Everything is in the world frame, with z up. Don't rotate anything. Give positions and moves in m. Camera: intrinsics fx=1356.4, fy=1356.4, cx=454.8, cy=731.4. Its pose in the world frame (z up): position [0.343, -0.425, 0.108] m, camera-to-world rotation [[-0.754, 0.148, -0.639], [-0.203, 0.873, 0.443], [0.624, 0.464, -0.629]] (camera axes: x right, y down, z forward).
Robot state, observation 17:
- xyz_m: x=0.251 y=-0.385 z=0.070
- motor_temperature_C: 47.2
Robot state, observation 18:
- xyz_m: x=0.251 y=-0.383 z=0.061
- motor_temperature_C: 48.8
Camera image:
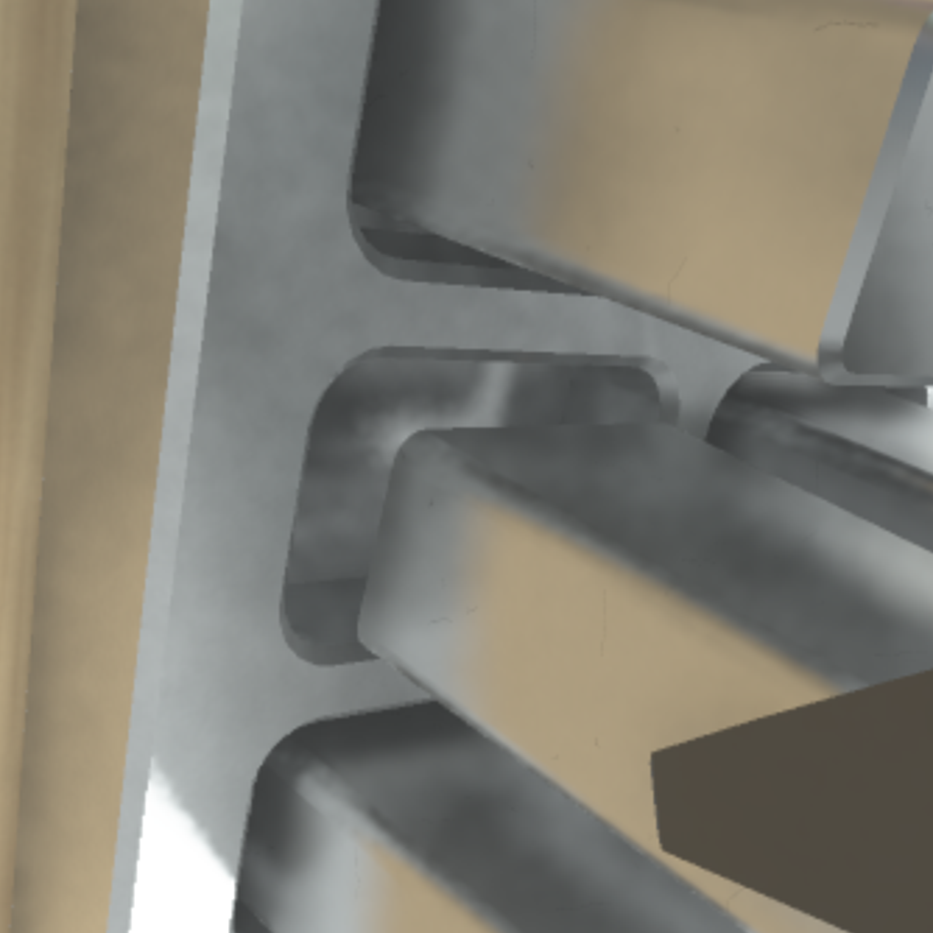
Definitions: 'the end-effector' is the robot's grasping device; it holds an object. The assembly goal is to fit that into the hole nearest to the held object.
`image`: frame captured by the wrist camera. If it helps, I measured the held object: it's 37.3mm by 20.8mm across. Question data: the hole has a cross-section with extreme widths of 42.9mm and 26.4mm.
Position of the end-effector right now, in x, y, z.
x=0.251 y=-0.383 z=0.061
